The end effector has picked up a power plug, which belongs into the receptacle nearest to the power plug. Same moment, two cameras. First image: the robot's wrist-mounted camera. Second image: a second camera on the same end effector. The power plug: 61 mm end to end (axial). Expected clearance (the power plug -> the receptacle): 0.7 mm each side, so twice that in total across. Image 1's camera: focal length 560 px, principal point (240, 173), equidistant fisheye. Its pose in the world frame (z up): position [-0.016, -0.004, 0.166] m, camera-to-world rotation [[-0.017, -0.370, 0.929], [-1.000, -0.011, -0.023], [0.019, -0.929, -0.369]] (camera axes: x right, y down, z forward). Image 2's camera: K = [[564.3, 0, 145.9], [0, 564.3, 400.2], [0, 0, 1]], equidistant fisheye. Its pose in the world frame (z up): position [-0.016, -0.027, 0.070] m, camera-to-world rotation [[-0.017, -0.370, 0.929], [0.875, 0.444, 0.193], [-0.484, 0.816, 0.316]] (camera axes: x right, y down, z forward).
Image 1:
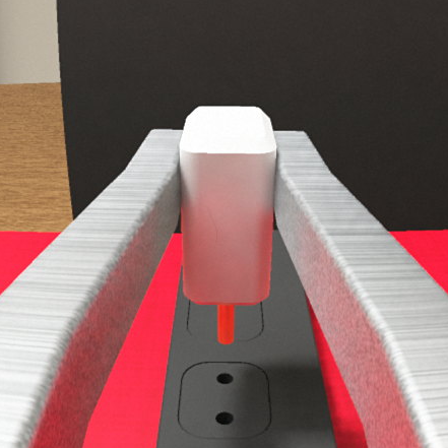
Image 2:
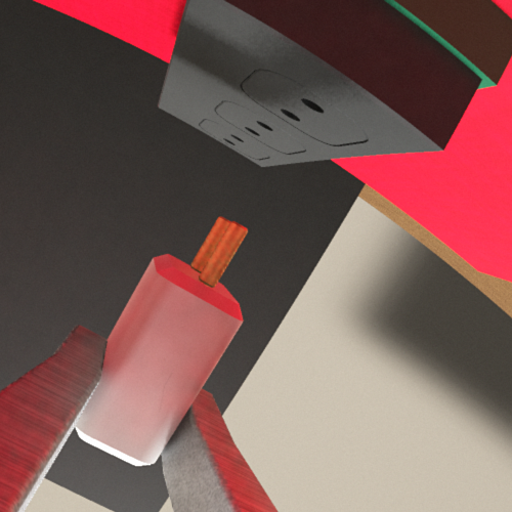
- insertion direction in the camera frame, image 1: [-0.02, 0.93, 0.37]
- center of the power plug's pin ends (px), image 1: (226, 320)
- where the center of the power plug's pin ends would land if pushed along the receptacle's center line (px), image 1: (225, 398)
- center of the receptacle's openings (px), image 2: (300, 110)
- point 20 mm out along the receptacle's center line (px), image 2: (259, 179)
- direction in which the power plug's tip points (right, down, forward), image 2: [0.49, -0.81, -0.32]
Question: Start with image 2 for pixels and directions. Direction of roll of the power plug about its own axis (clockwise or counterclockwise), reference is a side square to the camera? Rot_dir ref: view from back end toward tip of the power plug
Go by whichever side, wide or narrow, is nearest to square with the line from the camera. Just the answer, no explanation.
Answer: clockwise
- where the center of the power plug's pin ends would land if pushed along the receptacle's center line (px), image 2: (299, 109)
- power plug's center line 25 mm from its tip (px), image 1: (226, 247)
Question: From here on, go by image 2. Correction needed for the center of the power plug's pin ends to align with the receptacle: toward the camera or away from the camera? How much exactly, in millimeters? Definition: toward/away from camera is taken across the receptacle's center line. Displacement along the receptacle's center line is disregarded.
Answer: 0.2 mm away
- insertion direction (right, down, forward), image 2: [0.48, -0.82, -0.32]
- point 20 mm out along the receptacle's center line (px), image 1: (224, 352)
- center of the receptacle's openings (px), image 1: (224, 397)
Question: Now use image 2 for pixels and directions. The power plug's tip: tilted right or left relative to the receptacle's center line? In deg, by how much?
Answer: 0.1° right
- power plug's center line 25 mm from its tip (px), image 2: (180, 310)
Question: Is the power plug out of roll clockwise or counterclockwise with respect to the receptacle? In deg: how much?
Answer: 0.0°
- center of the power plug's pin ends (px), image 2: (233, 222)
